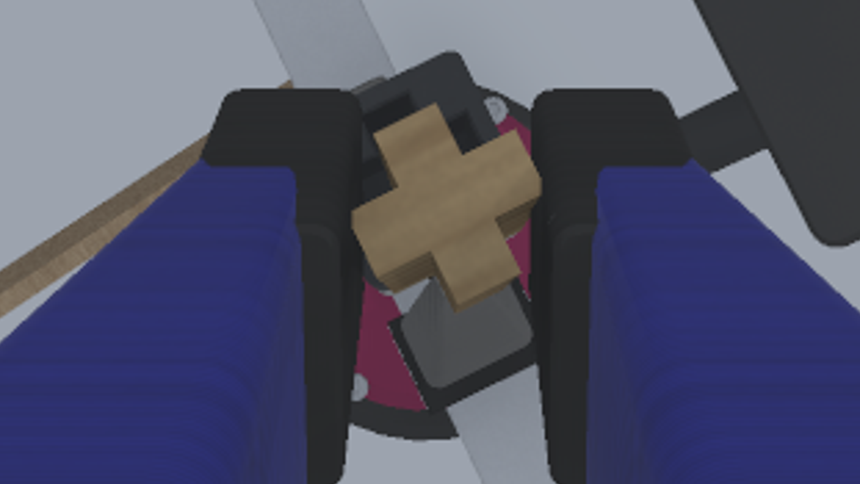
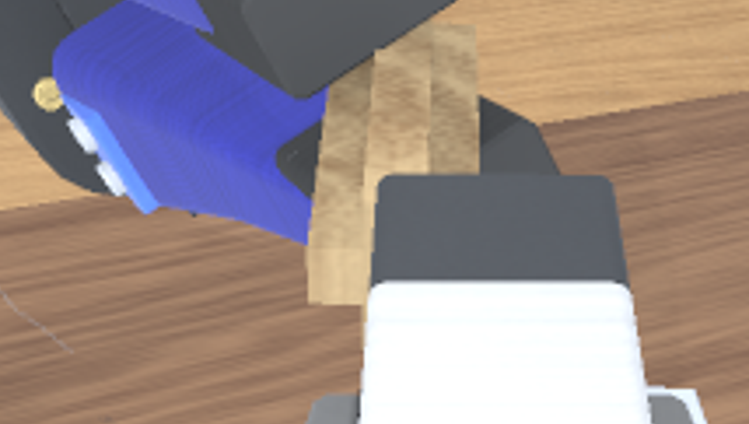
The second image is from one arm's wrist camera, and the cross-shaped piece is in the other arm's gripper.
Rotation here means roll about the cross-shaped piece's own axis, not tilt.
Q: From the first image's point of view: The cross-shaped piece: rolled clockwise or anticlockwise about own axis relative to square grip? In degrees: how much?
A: Anticlockwise, 27 deg
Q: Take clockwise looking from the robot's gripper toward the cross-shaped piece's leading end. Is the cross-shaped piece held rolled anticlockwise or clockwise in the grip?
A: Anticlockwise
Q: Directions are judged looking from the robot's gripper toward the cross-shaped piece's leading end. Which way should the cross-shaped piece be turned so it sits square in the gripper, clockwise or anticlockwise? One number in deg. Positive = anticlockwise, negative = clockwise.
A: -27
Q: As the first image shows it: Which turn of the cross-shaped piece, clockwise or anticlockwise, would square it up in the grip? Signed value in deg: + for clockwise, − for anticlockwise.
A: 27
